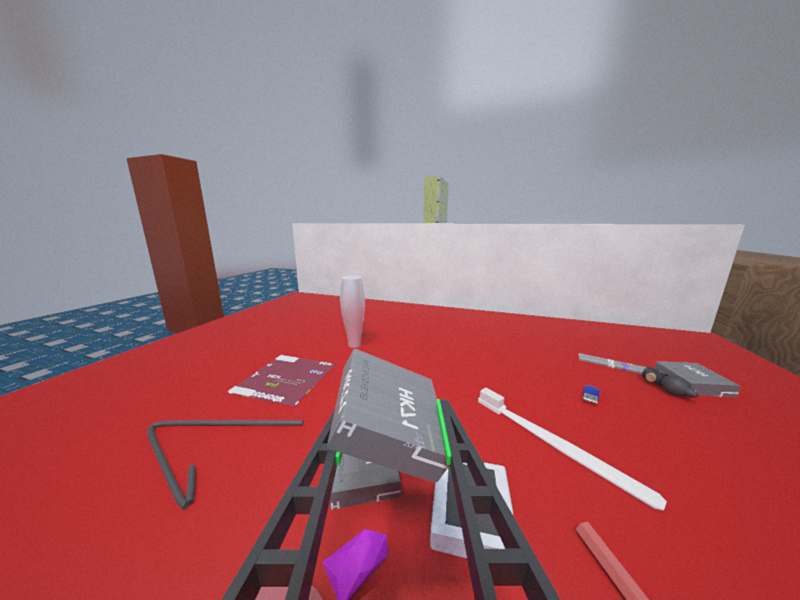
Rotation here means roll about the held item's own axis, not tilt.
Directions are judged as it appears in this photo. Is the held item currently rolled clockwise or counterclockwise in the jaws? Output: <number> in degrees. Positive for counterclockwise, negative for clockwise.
-27.1
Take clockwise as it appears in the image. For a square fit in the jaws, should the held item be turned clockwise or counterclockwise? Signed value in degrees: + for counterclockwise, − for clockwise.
27.1
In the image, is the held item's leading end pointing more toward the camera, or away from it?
Away
